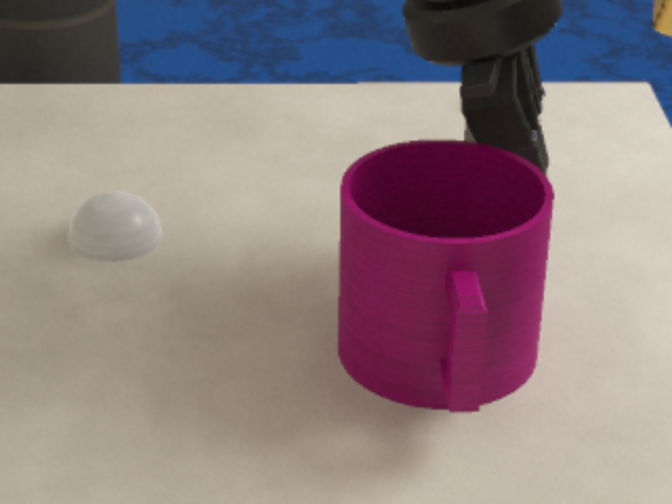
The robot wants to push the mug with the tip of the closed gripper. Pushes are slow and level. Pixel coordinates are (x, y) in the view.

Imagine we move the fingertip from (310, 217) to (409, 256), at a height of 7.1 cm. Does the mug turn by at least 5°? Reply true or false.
true
